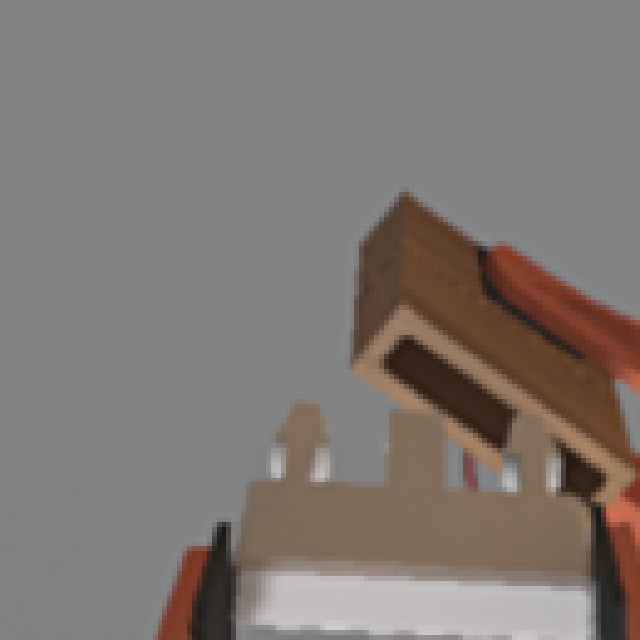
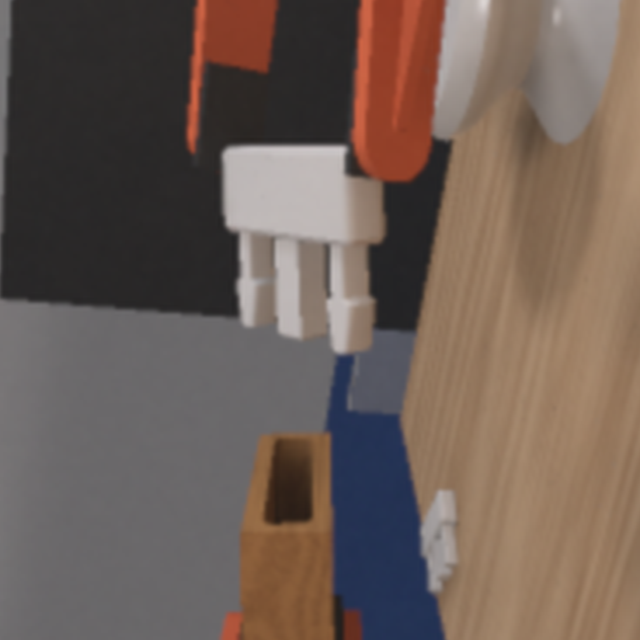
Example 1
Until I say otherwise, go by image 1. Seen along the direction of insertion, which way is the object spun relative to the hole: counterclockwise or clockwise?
It's spun counterclockwise.

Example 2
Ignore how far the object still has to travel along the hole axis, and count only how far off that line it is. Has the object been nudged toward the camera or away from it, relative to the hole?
Toward it

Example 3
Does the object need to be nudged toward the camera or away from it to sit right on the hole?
Away from it

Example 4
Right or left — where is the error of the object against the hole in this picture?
Left

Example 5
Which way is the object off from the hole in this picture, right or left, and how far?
Left, 11.2 mm

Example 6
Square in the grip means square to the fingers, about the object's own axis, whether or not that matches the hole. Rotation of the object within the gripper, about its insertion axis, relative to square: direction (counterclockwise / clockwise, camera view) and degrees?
clockwise, 6°
